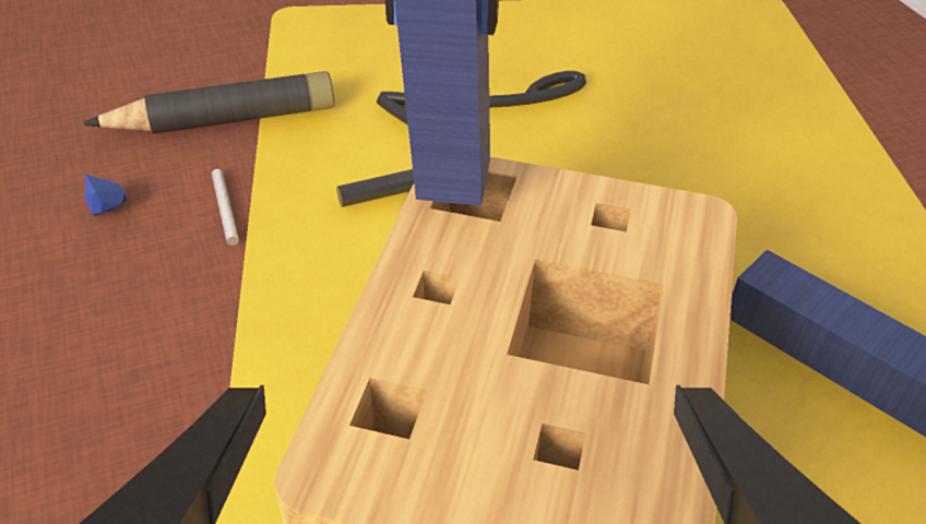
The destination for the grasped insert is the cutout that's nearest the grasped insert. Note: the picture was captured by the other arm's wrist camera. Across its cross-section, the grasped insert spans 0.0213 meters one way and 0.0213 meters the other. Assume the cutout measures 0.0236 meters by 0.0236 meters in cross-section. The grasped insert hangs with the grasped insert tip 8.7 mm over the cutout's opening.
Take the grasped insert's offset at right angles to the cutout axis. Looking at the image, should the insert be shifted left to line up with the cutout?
No

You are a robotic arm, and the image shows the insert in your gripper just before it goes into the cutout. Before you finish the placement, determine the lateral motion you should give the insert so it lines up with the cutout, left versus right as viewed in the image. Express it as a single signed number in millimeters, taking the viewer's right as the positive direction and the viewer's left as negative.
+7 mm

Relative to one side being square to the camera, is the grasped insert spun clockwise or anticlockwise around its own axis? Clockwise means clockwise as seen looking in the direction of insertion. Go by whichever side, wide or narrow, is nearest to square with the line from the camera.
clockwise

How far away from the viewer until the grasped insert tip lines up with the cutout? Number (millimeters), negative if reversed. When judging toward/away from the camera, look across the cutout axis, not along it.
4

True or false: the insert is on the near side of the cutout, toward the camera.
True

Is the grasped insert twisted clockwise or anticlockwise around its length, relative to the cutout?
anticlockwise

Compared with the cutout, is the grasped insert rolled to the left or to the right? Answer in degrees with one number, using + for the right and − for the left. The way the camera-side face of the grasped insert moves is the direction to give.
5.8

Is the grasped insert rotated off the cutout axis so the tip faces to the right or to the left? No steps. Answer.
right

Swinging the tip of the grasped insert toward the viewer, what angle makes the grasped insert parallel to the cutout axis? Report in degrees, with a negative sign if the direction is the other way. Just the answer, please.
5.4

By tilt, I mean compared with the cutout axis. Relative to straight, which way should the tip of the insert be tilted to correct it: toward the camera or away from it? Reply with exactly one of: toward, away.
toward

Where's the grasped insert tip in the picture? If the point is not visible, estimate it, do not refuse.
(453, 179)

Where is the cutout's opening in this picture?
(474, 192)

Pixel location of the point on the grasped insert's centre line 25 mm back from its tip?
(450, 120)

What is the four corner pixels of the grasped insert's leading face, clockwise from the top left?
(427, 154), (490, 159), (481, 205), (415, 199)

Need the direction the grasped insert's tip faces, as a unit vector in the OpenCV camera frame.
[0.03, 0.64, 0.77]

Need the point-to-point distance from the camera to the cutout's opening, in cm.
30.6 cm

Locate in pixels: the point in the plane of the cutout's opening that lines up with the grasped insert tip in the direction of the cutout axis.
(453, 199)
